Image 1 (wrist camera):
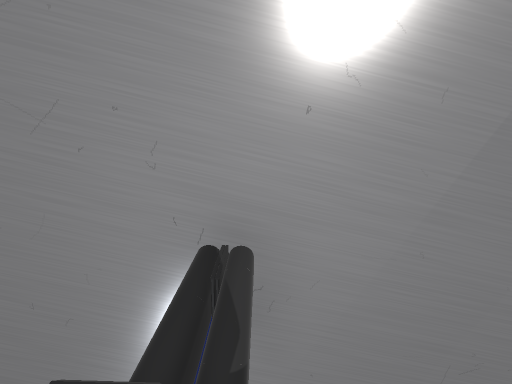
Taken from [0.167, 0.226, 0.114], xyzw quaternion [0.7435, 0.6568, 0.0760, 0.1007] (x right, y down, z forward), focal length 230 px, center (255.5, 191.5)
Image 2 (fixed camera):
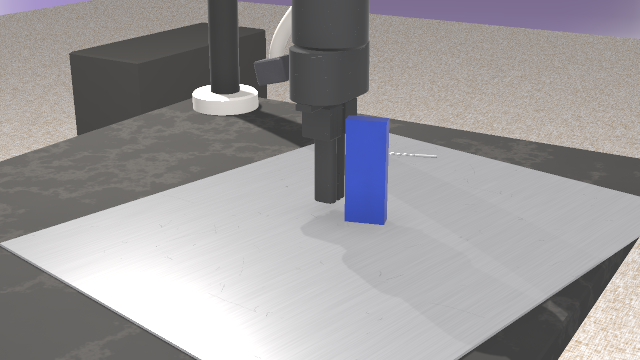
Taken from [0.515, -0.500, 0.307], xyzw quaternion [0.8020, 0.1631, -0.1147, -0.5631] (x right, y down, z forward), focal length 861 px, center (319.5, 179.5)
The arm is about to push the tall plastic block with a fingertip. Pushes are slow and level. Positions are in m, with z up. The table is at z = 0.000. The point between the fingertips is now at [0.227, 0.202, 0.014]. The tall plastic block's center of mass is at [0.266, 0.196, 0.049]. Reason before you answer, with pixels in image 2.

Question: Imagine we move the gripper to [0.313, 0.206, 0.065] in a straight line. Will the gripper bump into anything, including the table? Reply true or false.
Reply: Path of the gripper's tip: [329, 198] to [421, 157]
Height above the table: 0.014 m to 0.065 m
After 0.007 m, a finger hits the tall plastic block at [348, 116].
Answer: true
